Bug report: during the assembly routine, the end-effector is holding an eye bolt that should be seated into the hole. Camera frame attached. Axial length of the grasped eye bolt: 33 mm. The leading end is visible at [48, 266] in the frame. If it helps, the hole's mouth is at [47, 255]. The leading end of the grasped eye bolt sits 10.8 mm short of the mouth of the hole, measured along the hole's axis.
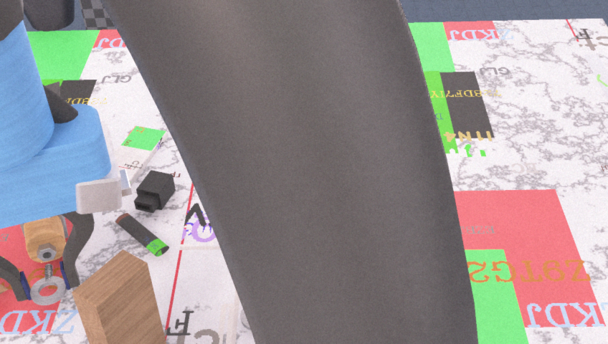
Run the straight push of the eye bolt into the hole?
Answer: No. Swing the eye bolt's rear end 6.4 degrees right, pivoting on its leading end. Then guide it straight in.
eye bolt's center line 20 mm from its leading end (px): [48, 288]
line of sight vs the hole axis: 43.1 degrees
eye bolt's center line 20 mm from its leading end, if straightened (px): [52, 287]
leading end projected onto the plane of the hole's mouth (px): [47, 255]
